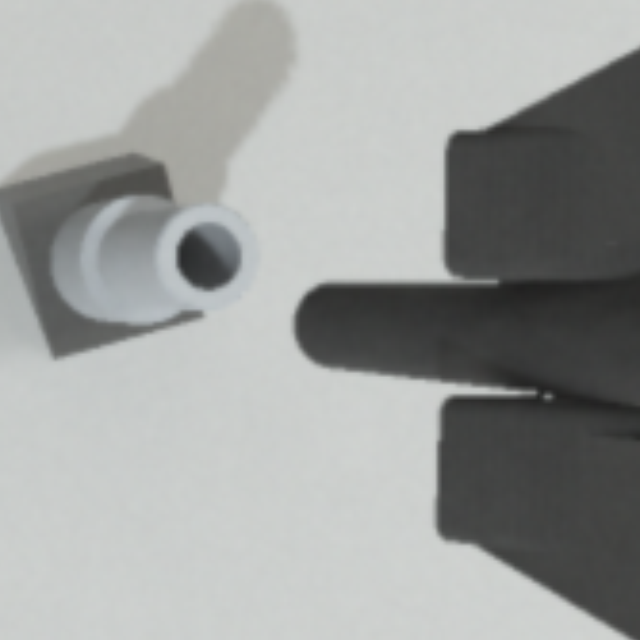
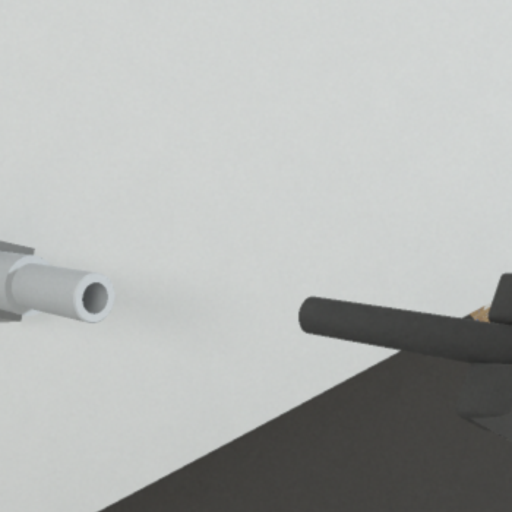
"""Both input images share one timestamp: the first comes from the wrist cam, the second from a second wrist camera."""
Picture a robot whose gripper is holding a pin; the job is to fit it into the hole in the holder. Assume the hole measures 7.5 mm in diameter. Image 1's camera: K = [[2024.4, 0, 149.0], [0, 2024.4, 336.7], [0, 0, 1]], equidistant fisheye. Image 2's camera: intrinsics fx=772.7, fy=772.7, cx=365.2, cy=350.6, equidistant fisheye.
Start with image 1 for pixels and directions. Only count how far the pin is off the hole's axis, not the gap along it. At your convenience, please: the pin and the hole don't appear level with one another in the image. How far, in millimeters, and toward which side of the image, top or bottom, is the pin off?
Toward the bottom, 6.2 mm
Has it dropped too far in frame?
Yes
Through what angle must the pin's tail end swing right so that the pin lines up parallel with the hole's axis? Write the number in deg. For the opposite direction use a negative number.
-1
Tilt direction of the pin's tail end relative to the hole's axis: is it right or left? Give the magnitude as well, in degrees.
Right, 1 deg
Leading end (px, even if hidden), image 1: (331, 324)
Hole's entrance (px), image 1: (208, 256)
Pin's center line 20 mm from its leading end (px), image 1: (426, 330)
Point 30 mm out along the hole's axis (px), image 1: (291, 252)
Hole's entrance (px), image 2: (95, 298)
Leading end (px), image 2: (308, 314)
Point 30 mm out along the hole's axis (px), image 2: (178, 314)
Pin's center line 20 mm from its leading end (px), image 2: (396, 328)
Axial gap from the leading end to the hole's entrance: 58.1 mm
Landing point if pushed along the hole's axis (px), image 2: (121, 283)
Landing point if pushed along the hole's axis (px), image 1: (159, 313)
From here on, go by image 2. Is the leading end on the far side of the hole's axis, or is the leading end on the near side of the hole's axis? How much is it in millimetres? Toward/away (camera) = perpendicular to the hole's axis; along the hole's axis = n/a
Far side, 7.0 mm
